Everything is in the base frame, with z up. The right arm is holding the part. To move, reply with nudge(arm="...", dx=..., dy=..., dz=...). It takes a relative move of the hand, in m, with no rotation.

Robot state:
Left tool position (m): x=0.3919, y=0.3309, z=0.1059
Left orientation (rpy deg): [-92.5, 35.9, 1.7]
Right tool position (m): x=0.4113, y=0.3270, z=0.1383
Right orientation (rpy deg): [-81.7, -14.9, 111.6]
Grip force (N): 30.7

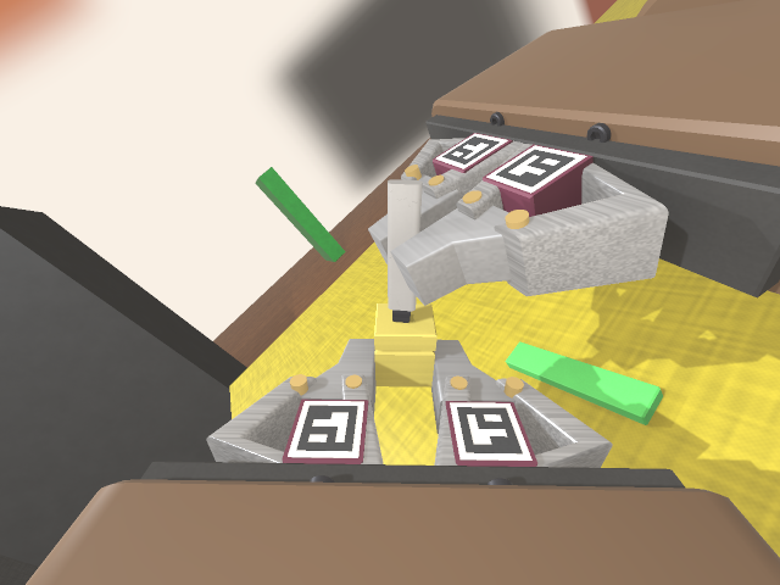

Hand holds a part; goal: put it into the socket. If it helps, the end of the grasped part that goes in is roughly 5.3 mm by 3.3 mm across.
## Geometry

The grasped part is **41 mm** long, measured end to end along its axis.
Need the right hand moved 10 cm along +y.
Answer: nudge(arm="right", dx=0.0000, dy=0.1000, dz=0.0000)
